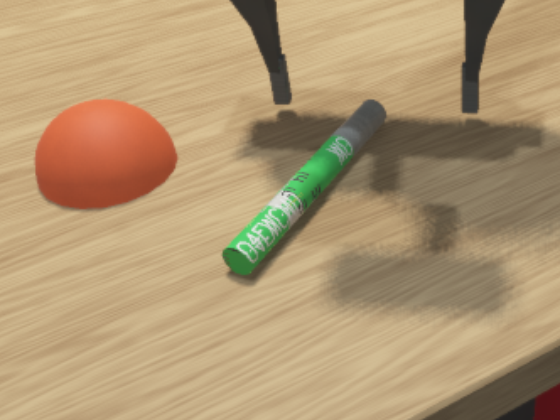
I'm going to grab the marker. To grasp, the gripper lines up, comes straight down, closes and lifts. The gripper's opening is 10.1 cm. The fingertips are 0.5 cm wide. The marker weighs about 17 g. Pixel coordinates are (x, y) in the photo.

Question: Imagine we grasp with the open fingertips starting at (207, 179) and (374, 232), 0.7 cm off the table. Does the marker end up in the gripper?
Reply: Yes
